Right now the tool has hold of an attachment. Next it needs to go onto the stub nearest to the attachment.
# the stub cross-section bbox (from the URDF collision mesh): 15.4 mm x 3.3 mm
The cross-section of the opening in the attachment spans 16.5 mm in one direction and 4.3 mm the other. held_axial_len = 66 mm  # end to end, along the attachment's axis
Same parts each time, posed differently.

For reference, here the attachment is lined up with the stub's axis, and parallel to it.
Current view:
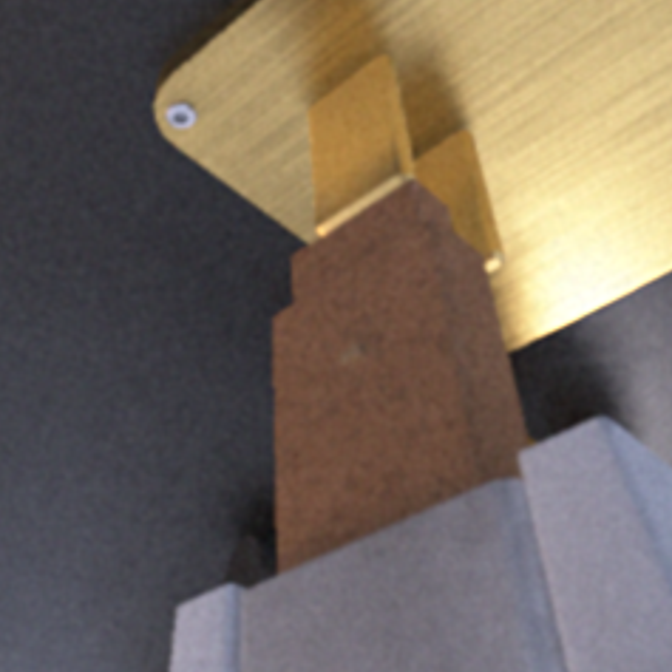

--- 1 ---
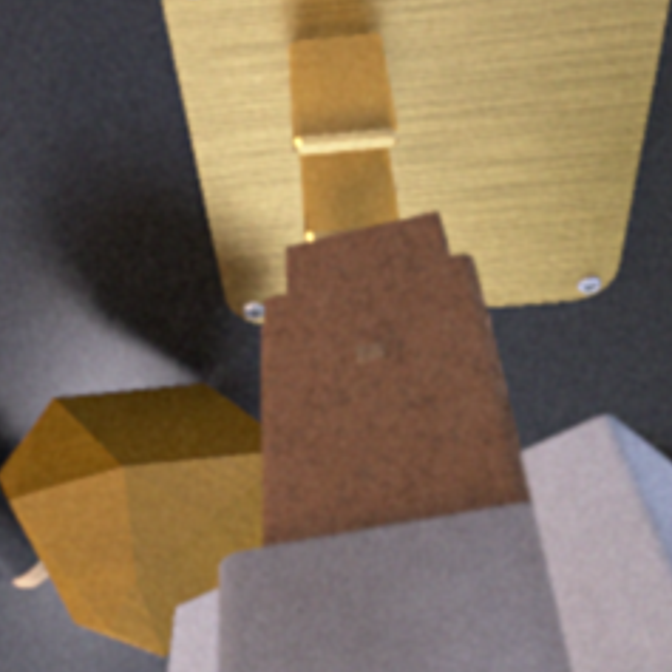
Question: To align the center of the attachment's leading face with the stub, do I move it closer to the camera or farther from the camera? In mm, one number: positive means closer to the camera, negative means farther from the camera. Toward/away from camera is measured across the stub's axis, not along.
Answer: -1
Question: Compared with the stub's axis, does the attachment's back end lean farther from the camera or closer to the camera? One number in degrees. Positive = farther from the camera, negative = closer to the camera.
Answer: -3
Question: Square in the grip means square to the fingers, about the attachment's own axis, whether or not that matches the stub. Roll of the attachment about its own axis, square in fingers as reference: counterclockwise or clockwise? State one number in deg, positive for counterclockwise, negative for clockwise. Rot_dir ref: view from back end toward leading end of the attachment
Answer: -26
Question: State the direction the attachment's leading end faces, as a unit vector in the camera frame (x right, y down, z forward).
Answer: [0.01, -0.64, 0.77]
